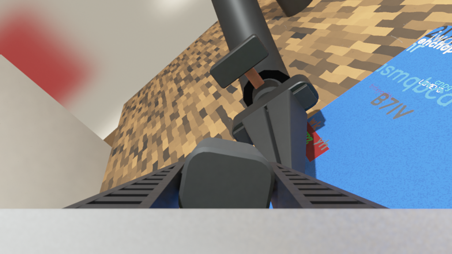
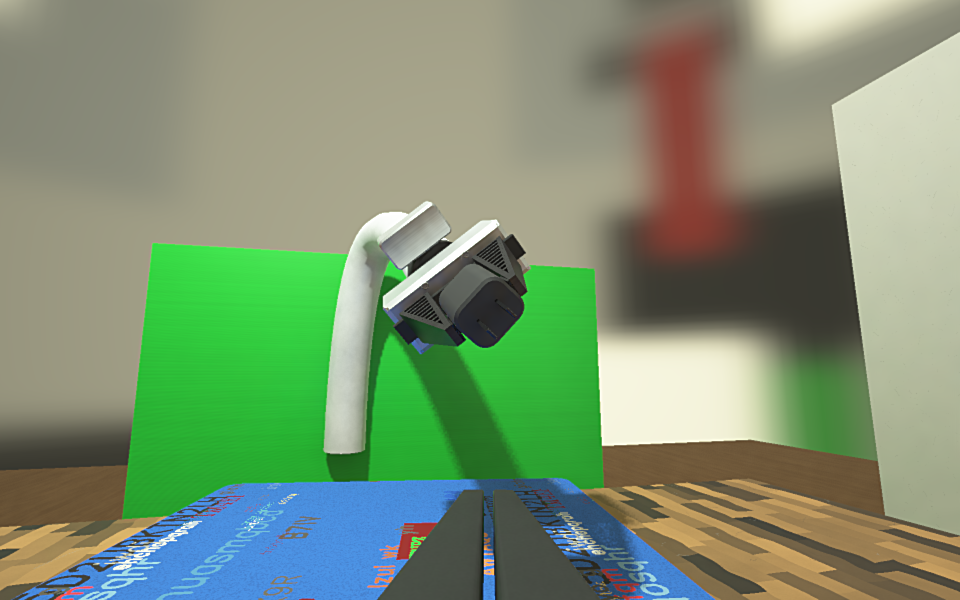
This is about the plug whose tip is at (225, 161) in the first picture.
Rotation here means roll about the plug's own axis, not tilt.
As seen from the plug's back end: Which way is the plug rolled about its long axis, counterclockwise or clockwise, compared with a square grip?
clockwise
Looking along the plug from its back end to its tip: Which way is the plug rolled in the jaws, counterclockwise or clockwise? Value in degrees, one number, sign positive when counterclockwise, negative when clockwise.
-10
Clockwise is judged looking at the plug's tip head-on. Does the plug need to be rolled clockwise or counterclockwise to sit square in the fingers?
clockwise
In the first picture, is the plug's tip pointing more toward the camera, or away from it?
away
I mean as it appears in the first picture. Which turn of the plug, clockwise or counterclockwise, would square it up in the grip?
counterclockwise
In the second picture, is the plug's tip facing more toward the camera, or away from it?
toward
